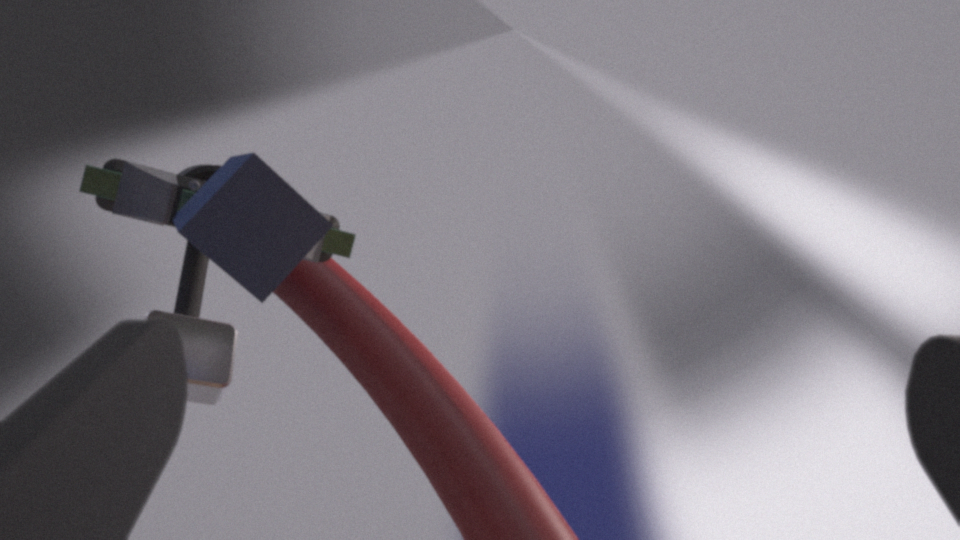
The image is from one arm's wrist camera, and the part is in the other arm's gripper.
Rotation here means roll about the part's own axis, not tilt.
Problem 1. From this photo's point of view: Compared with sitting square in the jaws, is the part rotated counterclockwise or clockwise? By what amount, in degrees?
27.8° clockwise
